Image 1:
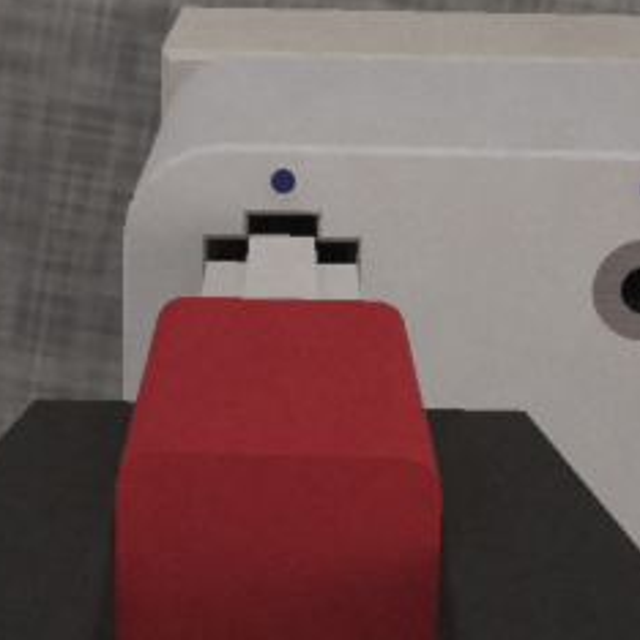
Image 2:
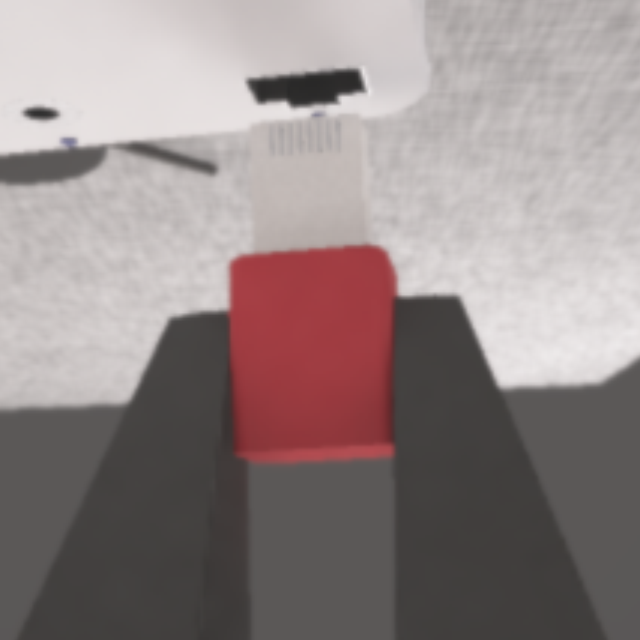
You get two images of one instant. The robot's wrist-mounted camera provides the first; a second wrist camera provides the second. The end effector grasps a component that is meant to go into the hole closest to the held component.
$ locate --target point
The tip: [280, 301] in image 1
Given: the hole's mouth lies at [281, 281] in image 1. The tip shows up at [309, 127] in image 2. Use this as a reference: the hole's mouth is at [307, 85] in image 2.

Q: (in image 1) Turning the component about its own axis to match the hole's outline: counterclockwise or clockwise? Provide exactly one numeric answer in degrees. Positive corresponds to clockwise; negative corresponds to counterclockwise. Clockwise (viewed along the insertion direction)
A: 0
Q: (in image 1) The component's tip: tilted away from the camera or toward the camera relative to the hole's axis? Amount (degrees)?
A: 0°
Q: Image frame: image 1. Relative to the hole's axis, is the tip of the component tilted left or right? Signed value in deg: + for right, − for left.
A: 0
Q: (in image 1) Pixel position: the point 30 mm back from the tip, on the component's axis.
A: [277, 527]
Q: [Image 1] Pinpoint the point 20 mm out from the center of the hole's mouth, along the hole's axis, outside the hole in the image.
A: [279, 401]
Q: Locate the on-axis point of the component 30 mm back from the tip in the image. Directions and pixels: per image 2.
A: [321, 407]
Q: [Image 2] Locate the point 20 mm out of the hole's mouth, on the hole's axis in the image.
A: [314, 266]
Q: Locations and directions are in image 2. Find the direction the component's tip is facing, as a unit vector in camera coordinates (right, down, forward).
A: [-0.04, -0.98, 0.20]
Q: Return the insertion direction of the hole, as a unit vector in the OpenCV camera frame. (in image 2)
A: [-0.04, -0.98, 0.21]
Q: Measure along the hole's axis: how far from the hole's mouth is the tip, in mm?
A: 4.6 mm
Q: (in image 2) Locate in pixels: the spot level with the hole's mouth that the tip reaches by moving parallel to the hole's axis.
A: [307, 86]
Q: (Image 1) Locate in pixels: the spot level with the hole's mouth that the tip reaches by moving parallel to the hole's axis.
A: [281, 278]
